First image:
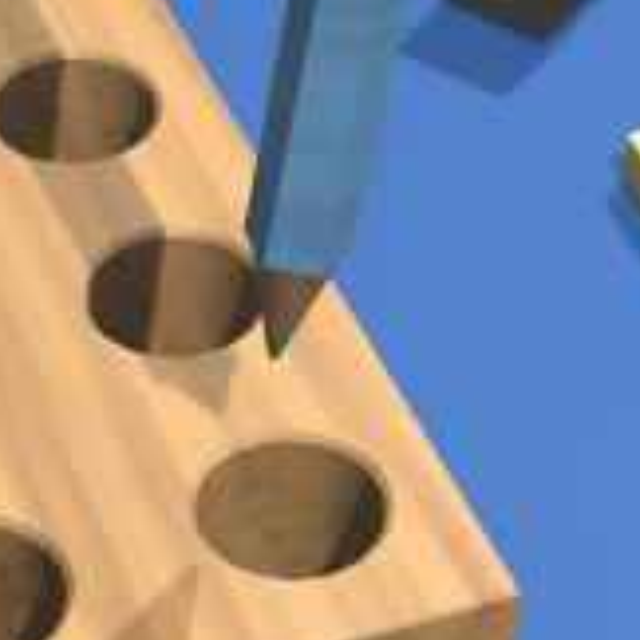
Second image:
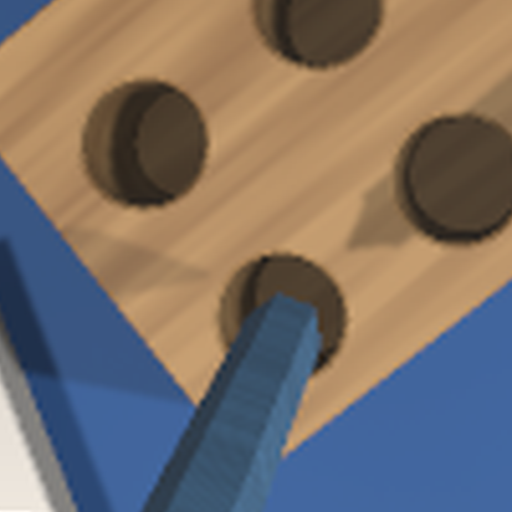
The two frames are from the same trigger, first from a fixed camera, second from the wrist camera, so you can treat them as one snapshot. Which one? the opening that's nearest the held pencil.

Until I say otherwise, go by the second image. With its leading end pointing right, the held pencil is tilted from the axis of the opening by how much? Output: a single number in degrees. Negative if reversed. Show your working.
Leading end at [295, 305]
50 mm back along its center line: [244, 417]
If it were straight, that would be at [230, 350]
The difference has a component of 12.5 px right
At about 10.11 px/mm, that's 12.5 / 10.11 = 1.2 mm
Its back end leans asin(1.2 / 50) = 1° that way, so its leading end points left
Answer: -1
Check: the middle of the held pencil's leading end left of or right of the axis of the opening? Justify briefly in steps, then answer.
Leading end at [295, 305], opening at [280, 318]
Gap along the axis ≈ 13.6 mm
Pushed straight in, it lands at [308, 296]
Its miss has a component of 27.5 px right
Scale that way ≈ 7.56 px/mm
Offset = 27.5 / 7.56 = 3.6 mm
Answer: Right
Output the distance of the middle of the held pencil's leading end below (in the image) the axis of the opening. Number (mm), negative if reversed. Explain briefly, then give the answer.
Leading end at [295, 305], opening at [280, 318]
Gap along the axis ≈ 13.6 mm
Pushed straight in, it lands at [308, 296]
Its miss has a component of 21.4 px up in the image
Scale that way ≈ 7.6 px/mm
Offset = 21.4 / 7.6 = 2.8 mm
Answer: -2.8
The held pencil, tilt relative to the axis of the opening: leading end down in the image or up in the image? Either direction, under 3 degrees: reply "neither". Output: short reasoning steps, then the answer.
Leading end at [295, 305]
50 mm back along its center line: [244, 417]
If it were straight, that would be at [230, 350]
The difference has a component of 68.1 px down in the image
At about 10.17 px/mm, that's 68.1 / 10.17 = 6.7 mm
Its back end leans asin(6.7 / 50) = 8° that way, so its leading end points up in the image
Answer: Up
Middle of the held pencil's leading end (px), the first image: [273, 355]
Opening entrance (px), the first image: [290, 503]
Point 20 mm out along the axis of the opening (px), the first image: [294, 335]
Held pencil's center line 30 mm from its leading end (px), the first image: [329, 89]
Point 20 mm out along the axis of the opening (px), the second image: [258, 333]
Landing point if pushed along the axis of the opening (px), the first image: [271, 468]
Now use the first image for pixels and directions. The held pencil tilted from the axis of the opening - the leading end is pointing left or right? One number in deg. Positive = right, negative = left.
-8
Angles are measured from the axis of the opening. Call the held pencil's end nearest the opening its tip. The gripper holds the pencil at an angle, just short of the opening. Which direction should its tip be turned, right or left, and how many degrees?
Right, 8 degrees
